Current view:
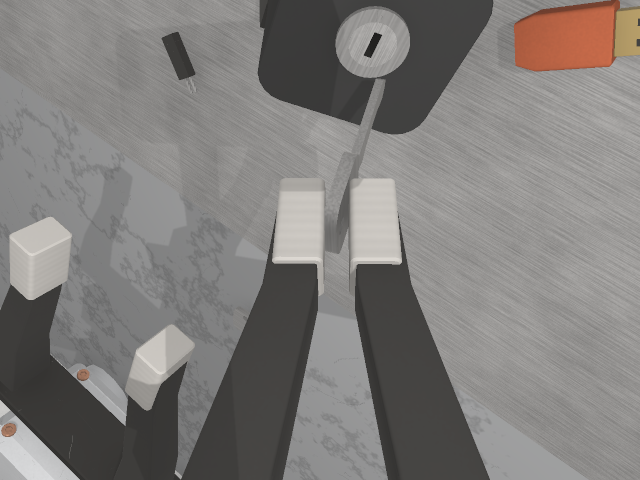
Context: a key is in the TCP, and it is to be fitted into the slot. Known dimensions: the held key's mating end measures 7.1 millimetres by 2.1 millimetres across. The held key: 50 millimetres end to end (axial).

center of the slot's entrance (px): (372, 45)
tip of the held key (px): (381, 81)
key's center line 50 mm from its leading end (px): (330, 237)
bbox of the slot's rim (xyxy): [363, 32, 382, 58]
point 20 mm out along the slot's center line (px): (376, 88)
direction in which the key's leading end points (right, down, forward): [0.28, -0.84, 0.47]
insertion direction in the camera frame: [0.01, -0.77, 0.64]
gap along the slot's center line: 9 mm
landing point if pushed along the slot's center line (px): (379, 64)
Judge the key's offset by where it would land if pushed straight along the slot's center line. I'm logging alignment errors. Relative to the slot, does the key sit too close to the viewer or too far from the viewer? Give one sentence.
It sits too far from the viewer.
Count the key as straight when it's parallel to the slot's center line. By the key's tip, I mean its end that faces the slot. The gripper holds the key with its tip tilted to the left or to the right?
The tip is tilted to the right.
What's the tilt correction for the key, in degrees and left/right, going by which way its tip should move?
17° left
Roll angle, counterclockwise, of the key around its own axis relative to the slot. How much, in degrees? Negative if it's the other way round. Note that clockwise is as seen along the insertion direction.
22
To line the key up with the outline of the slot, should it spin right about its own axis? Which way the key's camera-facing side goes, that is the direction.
yes
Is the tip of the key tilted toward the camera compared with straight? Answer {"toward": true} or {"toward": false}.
{"toward": true}
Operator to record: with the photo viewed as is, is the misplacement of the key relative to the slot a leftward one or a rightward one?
Rightward
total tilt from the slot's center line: 18°
